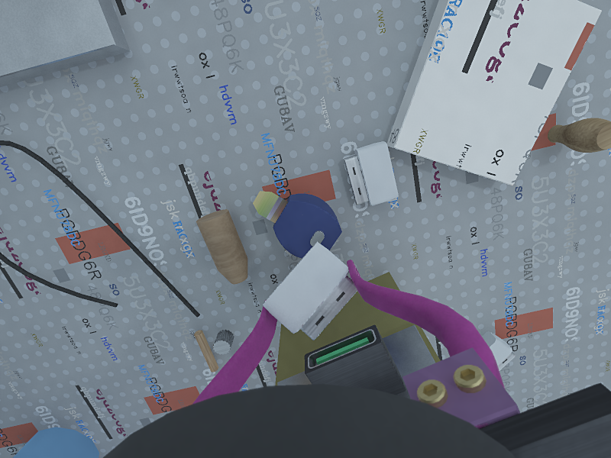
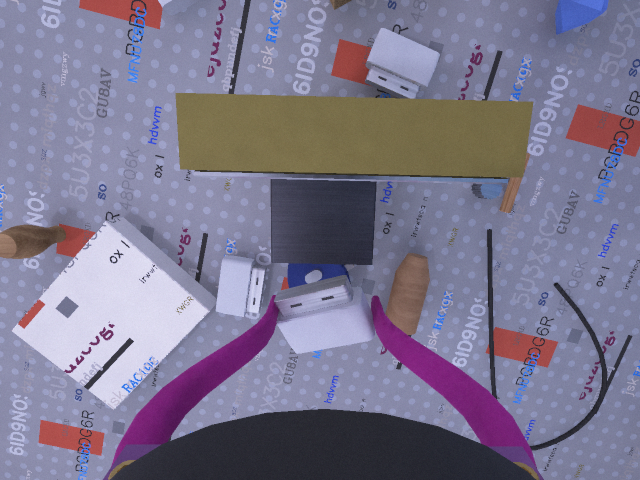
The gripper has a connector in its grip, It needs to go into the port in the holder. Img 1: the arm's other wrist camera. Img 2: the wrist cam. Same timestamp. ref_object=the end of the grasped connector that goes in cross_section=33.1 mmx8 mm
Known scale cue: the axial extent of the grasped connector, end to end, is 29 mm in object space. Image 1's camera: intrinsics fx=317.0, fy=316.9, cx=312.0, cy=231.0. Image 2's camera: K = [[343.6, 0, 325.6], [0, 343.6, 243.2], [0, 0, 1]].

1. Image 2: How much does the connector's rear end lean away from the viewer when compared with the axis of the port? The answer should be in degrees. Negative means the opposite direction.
15
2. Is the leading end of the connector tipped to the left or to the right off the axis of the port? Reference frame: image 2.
left
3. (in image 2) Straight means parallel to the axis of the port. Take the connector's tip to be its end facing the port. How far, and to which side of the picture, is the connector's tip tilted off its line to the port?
24° to the left
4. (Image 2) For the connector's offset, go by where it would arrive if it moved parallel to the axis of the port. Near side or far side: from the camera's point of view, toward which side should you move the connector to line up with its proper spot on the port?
Near side
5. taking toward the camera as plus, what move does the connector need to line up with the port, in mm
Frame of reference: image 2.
+7.2 mm
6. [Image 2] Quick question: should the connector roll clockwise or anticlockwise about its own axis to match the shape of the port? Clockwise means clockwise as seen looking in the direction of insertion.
clockwise
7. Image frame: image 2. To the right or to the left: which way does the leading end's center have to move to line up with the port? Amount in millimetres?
right, 4.9 mm
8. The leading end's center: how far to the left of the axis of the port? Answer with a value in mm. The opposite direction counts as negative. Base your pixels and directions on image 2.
4.9
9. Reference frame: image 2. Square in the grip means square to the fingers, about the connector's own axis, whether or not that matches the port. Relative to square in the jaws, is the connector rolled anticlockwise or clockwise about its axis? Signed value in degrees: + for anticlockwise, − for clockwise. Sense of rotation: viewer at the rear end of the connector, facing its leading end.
9
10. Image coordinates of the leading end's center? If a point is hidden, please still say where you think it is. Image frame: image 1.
[336, 312]
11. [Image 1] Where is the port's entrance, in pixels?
[340, 348]
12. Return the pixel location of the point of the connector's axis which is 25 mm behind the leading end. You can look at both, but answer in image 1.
[296, 277]
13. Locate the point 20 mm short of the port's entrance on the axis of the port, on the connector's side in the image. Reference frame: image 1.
[322, 316]
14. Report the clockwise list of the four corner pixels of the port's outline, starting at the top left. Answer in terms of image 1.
[308, 356], [371, 329], [375, 340], [309, 368]
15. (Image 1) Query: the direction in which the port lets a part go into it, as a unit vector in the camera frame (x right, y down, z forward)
[0.44, 0.84, 0.31]
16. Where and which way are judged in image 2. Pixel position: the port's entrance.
[322, 259]
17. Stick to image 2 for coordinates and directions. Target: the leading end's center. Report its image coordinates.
[309, 288]
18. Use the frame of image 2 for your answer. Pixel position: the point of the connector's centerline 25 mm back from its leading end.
[331, 330]
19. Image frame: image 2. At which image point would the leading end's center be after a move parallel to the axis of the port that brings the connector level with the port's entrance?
[309, 255]
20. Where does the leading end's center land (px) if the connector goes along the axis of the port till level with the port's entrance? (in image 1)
[348, 334]
